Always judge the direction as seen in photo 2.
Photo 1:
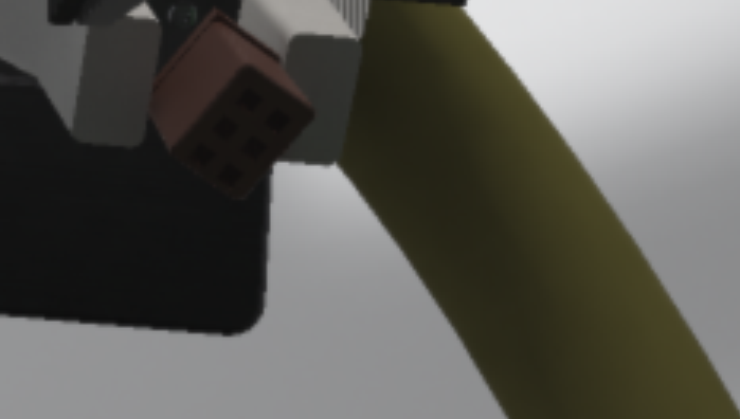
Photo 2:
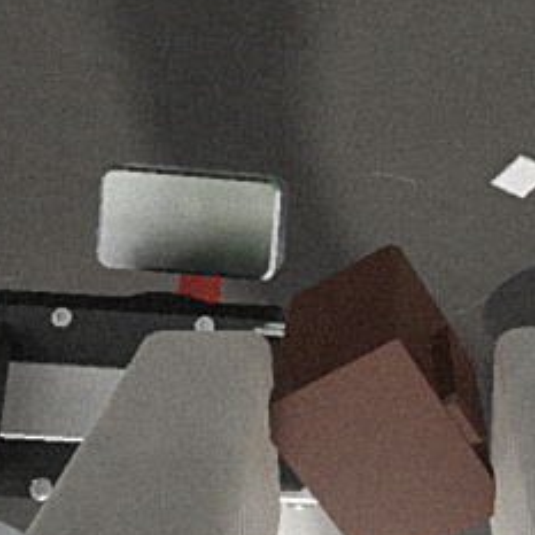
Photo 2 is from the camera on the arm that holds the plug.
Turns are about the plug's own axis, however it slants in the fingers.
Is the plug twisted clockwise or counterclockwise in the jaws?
counterclockwise

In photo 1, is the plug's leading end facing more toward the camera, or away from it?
toward

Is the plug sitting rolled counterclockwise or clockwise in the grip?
counterclockwise
